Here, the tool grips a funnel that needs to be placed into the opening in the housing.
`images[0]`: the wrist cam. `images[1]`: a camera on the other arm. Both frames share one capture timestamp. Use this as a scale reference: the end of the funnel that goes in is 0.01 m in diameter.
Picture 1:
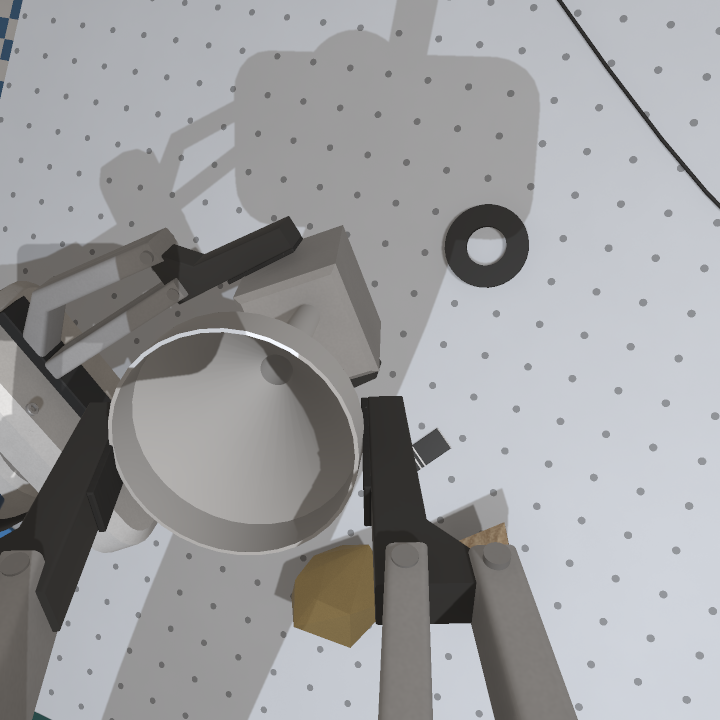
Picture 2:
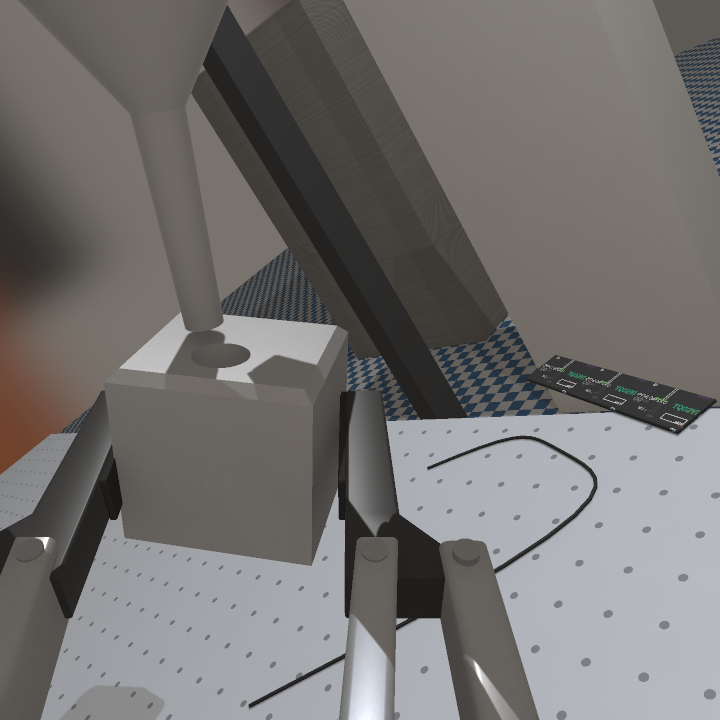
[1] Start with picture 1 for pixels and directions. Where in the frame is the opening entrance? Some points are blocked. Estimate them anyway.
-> [290, 339]
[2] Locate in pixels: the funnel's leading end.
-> [307, 316]
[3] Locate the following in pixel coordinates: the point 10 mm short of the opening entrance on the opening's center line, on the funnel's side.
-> [286, 354]
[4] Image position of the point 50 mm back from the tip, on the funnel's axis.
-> [269, 382]
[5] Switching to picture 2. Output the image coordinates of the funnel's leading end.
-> [204, 323]
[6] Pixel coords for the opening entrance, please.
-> [221, 355]
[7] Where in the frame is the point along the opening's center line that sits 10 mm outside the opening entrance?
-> [218, 307]
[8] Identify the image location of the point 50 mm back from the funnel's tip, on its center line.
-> [147, 64]
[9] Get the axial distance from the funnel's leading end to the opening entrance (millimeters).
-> 2.4 mm
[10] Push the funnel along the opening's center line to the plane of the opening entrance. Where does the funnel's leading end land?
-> [205, 334]
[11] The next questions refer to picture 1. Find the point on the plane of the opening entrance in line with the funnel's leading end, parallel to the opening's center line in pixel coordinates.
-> [307, 313]
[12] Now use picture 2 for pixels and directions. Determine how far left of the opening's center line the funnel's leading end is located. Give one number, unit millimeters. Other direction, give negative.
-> 2.9
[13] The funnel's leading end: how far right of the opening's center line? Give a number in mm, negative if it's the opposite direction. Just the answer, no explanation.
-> -2.9
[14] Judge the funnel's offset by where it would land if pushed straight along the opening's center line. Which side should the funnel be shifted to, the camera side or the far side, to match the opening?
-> The camera side, 10.6 mm.
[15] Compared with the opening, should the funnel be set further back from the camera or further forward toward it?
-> Further forward
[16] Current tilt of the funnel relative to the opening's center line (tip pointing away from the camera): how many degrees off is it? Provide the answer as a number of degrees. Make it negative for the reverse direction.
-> -2
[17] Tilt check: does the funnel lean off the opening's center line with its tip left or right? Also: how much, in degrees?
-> Right, 8°
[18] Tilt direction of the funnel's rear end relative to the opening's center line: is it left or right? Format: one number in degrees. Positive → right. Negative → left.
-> -8
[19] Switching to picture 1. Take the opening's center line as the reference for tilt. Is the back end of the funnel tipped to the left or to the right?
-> left
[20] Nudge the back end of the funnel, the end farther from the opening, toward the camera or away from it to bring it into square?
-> Away from it
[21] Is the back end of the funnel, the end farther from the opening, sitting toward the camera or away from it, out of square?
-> Toward the camera
